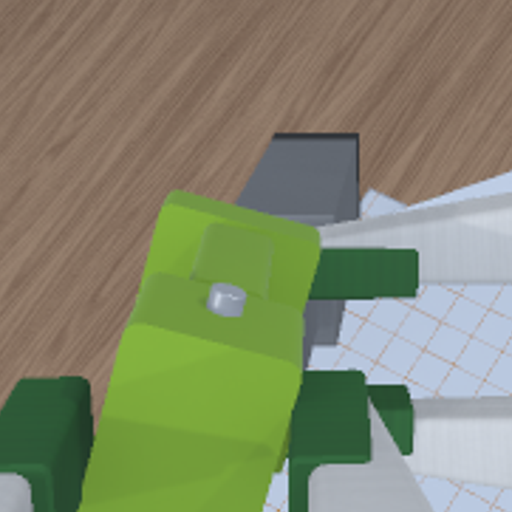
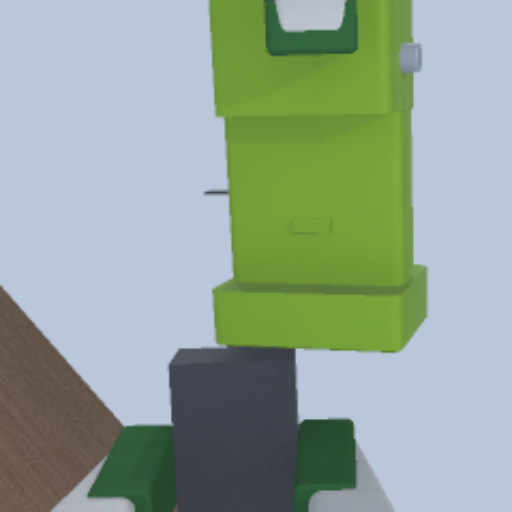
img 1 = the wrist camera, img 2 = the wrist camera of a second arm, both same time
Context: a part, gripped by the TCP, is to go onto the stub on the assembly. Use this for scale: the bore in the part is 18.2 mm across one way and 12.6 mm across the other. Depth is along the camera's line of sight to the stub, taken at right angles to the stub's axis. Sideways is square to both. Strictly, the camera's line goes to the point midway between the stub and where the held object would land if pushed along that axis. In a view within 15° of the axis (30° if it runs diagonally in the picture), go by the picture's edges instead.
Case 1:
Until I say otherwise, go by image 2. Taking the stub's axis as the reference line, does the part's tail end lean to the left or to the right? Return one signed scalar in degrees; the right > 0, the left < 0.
0
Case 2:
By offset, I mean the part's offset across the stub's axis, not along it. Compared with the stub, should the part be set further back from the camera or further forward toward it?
Further forward
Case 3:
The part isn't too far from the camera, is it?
Yes, it is.
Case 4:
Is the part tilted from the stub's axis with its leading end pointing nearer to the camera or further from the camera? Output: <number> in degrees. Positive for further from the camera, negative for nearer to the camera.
5
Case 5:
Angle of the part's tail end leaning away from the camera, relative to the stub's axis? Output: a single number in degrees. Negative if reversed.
-5
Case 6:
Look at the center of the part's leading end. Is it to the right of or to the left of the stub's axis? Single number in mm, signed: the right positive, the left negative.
13.8
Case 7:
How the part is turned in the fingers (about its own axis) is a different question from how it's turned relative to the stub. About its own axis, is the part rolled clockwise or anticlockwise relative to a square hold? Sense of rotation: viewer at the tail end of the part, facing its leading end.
Clockwise
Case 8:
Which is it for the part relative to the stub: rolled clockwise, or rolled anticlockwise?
Clockwise
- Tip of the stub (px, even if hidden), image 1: (246, 382)
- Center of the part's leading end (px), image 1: (221, 299)
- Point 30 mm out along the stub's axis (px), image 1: (212, 474)
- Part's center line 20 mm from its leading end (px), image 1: (209, 349)
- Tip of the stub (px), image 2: (234, 353)
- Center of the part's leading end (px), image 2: (325, 329)
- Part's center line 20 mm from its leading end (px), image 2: (320, 197)
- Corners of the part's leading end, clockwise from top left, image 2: (212, 345), (262, 310), (429, 315), (401, 353)
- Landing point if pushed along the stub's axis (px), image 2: (326, 346)
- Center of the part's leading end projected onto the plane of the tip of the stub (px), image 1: (224, 293)
